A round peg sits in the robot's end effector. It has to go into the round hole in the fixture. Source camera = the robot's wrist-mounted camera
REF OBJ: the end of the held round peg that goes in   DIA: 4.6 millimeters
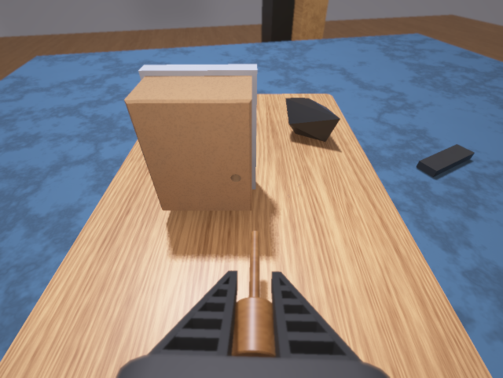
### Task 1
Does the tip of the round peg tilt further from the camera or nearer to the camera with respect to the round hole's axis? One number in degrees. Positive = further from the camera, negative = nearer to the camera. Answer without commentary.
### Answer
0
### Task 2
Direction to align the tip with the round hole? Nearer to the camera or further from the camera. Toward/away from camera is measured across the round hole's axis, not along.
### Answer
Nearer
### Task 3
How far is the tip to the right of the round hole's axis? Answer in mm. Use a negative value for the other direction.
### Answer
11.5
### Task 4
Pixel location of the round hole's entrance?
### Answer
[235, 178]
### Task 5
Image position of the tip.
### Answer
[255, 232]
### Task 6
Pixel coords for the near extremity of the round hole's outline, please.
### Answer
[235, 174]
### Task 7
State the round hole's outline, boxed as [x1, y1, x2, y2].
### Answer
[230, 174, 240, 181]
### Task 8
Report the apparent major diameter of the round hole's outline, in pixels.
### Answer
10 px
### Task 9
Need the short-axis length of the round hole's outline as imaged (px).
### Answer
8 px
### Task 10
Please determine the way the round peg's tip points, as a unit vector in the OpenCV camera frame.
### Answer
[0.03, -0.67, 0.74]
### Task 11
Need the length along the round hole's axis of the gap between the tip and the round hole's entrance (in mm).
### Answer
32.5 mm
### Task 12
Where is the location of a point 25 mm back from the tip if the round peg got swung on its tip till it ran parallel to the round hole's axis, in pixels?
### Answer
[255, 278]
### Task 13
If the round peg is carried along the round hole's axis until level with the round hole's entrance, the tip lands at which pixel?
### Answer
[254, 189]
